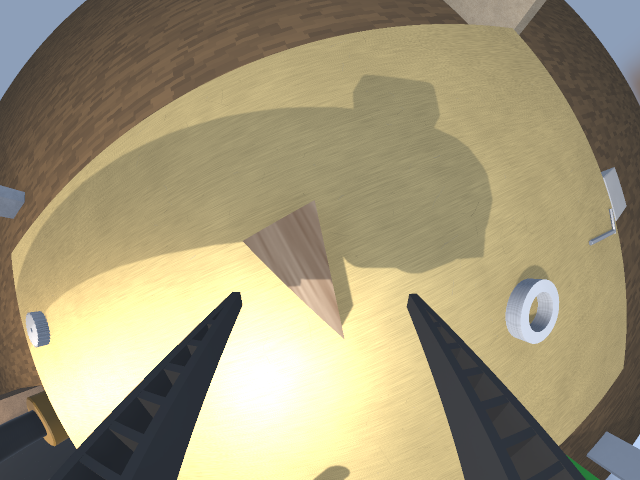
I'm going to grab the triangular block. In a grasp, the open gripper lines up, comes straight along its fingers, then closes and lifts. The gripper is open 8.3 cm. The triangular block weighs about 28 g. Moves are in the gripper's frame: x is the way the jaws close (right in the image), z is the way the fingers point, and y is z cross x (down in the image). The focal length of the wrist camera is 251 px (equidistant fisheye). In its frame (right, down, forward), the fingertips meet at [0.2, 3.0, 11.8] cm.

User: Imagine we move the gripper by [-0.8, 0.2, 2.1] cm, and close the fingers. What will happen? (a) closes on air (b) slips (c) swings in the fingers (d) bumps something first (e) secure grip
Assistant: e
